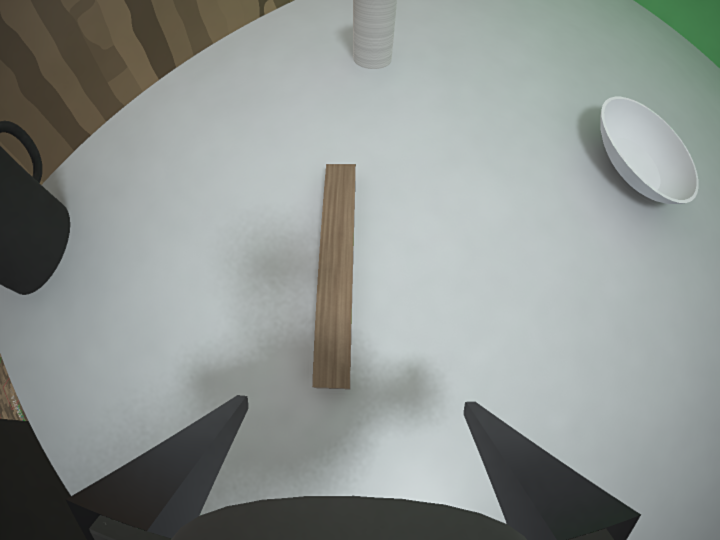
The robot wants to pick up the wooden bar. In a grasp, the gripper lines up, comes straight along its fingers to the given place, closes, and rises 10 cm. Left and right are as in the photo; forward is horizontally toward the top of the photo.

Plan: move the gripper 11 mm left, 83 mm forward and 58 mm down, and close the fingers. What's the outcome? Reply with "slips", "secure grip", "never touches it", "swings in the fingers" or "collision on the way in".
secure grip

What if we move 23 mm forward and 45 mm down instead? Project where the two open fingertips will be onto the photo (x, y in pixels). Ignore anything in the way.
[274, 360] and [437, 364]

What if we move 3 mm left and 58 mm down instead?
[273, 402] and [428, 407]
